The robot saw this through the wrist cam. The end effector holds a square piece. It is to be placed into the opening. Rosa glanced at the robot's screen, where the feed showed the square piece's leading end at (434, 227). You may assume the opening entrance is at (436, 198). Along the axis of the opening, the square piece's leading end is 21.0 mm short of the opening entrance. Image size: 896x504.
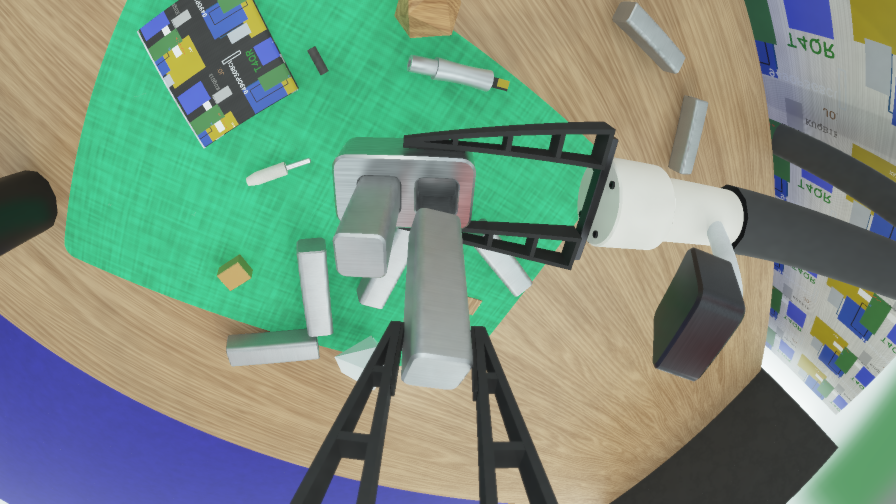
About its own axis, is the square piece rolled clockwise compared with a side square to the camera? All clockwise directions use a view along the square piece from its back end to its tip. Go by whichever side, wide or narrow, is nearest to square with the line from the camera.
Yes
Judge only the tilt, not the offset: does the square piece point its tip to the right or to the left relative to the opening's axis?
Left
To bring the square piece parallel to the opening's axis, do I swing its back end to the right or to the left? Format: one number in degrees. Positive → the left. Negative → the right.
2
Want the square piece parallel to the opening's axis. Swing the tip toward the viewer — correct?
No
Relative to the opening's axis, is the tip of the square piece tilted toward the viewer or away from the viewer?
Toward
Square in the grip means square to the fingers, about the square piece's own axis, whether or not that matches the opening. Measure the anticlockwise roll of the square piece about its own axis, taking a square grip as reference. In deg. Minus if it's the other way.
-15
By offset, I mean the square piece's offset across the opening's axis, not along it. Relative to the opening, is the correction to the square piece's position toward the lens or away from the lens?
Toward the lens
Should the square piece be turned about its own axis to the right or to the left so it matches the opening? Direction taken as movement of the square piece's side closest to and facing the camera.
Left
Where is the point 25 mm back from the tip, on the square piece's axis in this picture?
(434, 262)
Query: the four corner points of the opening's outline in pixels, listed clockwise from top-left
(415, 177), (459, 180), (456, 217), (414, 215)
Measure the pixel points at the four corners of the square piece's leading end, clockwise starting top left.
(419, 207), (459, 216), (447, 246), (409, 238)
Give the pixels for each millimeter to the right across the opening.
1.9
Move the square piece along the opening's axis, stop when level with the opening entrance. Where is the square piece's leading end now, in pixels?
(435, 207)
